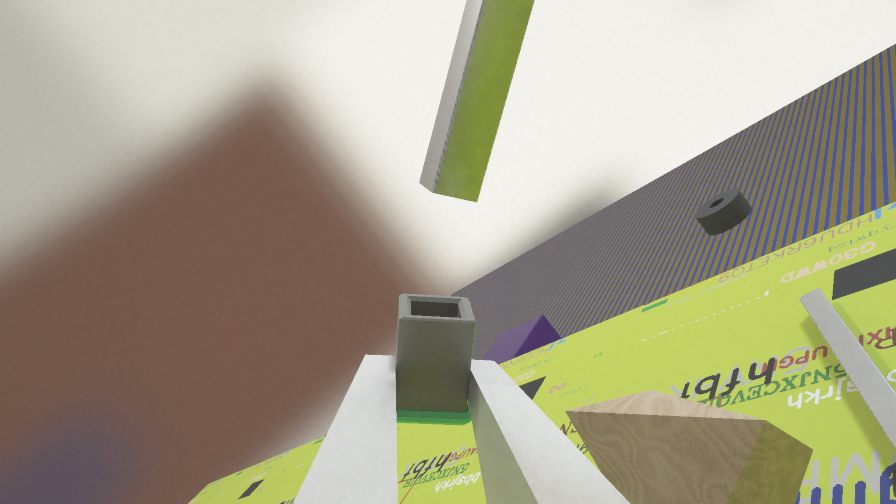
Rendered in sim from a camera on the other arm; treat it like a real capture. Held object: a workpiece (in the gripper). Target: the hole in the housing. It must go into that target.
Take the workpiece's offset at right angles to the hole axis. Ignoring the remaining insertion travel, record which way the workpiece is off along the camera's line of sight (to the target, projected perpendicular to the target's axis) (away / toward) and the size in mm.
Toward, 5 mm

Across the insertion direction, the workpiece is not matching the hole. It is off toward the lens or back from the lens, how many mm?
Toward the lens, 5 mm.

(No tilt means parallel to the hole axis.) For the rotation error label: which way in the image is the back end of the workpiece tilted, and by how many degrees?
Right, 10.3°

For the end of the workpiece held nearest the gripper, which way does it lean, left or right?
right

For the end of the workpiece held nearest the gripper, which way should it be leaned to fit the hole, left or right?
left
